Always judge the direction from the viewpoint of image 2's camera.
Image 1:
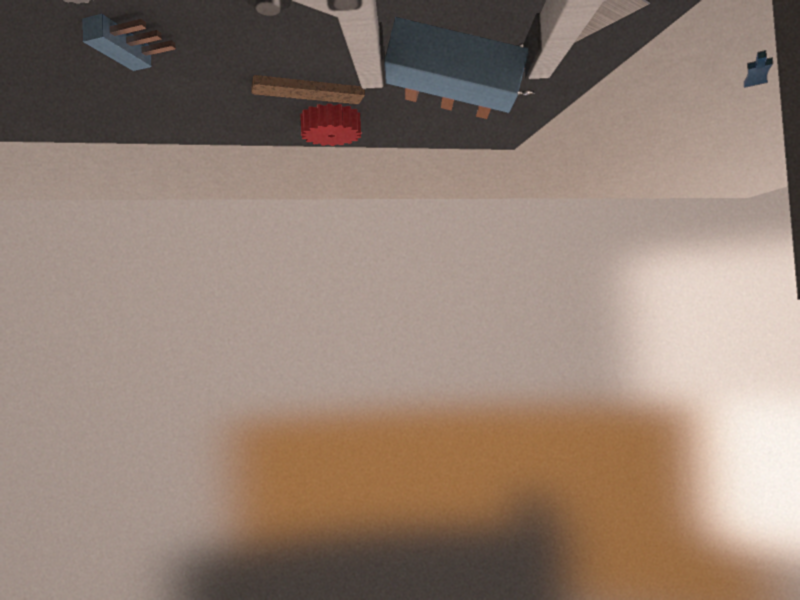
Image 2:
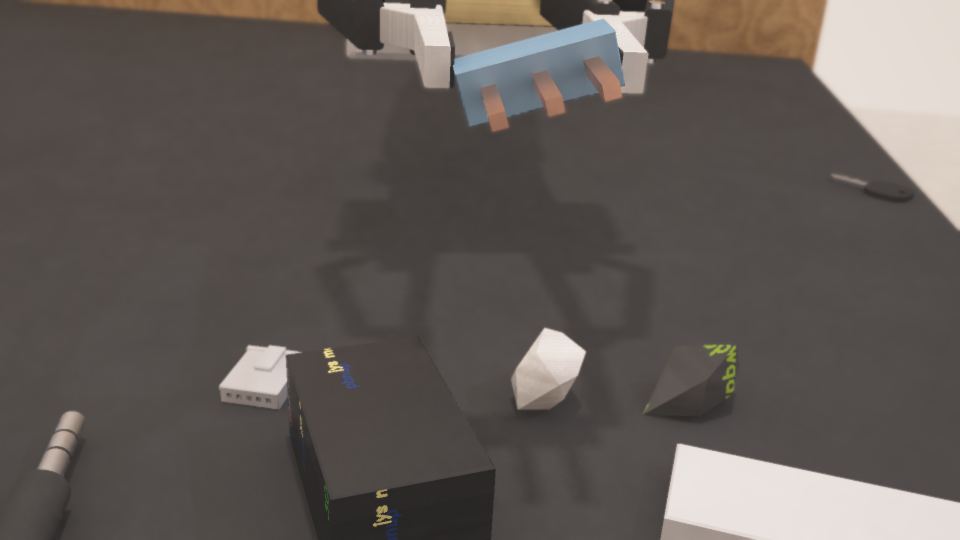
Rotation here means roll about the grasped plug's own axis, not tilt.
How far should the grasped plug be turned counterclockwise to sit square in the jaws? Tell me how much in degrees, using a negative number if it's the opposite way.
-17
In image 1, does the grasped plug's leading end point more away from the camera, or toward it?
away
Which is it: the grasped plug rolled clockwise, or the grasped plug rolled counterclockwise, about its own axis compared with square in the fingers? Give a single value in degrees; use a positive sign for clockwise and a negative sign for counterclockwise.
-17
